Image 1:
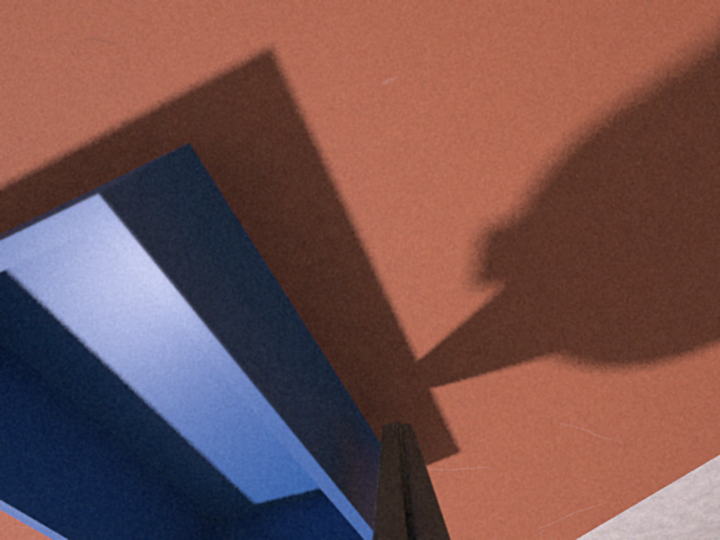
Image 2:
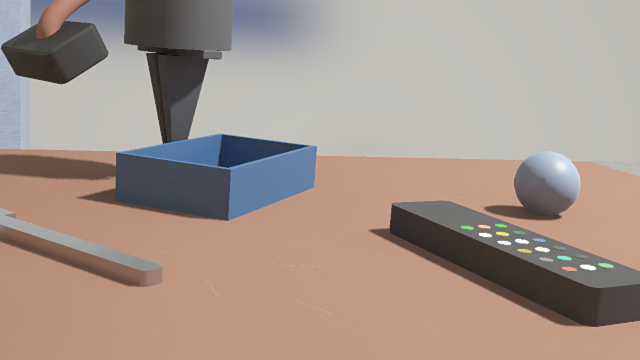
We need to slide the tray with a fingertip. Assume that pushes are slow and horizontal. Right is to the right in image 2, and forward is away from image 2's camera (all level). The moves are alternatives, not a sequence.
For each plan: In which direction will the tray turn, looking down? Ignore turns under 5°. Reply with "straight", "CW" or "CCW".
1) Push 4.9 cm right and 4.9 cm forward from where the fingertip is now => CW
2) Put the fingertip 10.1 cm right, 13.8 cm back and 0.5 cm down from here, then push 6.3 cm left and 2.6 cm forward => CW
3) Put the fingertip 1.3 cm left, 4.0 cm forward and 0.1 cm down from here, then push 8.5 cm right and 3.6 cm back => CW
